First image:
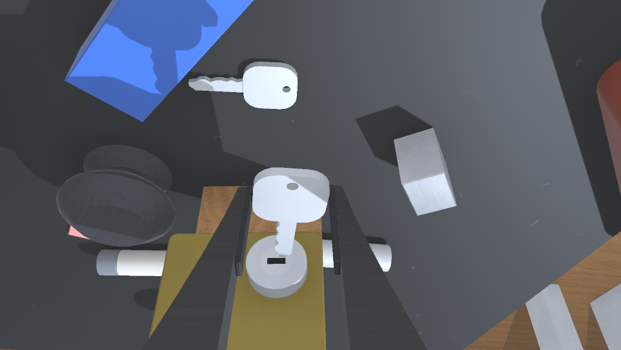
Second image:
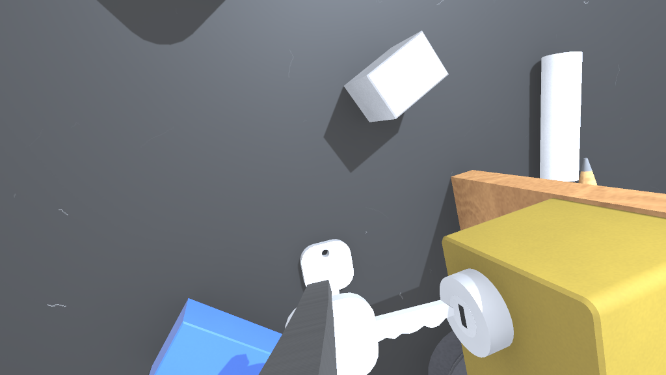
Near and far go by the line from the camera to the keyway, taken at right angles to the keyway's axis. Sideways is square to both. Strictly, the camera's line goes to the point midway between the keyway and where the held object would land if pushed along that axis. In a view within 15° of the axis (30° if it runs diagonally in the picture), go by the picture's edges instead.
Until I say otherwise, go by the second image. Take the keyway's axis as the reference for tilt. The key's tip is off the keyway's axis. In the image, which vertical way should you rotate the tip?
Up
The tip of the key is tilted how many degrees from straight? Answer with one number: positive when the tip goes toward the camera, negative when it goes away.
-4°
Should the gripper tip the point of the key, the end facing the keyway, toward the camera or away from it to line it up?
Toward the camera
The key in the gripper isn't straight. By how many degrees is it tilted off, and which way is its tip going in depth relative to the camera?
4°, tip away from the camera
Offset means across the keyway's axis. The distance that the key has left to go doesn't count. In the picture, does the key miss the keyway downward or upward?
It misses upward in the picture.
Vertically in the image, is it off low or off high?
High
